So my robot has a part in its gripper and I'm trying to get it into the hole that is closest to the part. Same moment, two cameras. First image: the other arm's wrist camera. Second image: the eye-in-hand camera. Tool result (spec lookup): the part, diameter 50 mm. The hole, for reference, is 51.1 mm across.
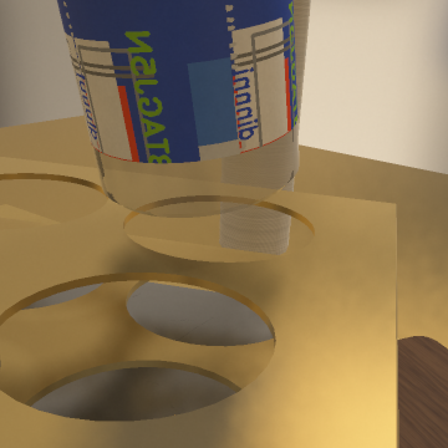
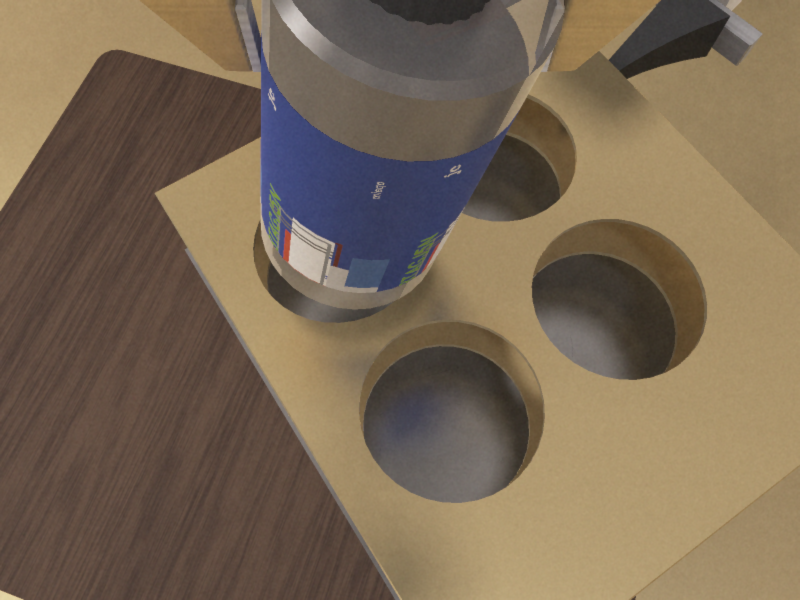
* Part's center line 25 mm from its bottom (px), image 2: [363, 183]
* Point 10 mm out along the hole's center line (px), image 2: [334, 227]

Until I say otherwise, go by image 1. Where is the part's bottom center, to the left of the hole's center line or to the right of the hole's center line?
Left

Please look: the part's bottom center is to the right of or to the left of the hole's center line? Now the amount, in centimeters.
Left, 0.51 cm
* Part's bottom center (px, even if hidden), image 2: [350, 229]

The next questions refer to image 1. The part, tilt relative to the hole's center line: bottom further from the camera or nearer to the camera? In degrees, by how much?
Further, 7 deg

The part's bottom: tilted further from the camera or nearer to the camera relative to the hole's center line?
Further
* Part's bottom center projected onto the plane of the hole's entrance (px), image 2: [353, 250]
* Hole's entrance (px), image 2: [337, 243]
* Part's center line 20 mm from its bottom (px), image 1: [191, 97]
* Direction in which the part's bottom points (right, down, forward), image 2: [-0.19, 0.37, 0.91]
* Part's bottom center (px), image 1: [201, 176]
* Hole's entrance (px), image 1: [220, 224]

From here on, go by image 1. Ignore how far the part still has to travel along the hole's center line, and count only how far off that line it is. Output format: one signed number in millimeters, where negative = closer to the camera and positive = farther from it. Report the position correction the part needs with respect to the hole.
1.6

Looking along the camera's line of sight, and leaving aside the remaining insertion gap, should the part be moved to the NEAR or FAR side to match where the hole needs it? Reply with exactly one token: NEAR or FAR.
FAR
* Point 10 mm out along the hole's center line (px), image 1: [221, 188]

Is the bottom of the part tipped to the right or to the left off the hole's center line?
Right

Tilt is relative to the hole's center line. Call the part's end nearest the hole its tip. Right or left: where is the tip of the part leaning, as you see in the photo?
right
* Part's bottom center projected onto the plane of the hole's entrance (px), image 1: [201, 225]

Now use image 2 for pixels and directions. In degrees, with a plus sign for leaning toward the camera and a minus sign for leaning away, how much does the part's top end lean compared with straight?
+2°

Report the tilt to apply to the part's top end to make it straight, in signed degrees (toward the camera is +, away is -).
-2°
